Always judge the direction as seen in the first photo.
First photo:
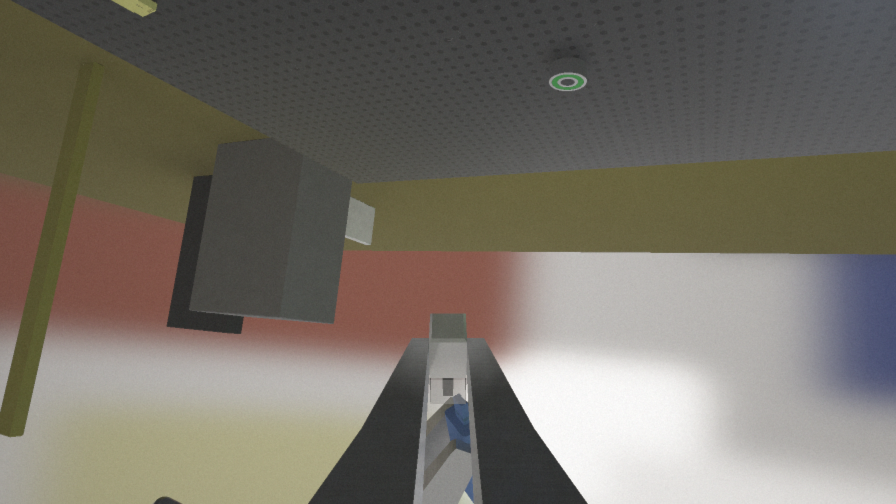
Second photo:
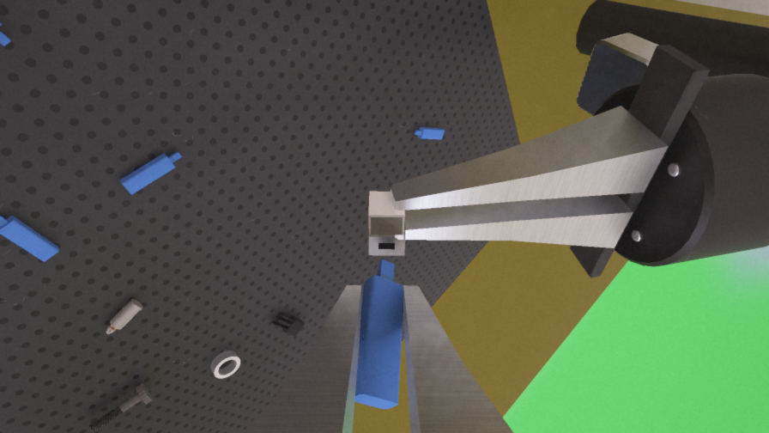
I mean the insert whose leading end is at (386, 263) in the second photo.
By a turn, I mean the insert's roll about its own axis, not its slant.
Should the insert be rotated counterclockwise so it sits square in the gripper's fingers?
no
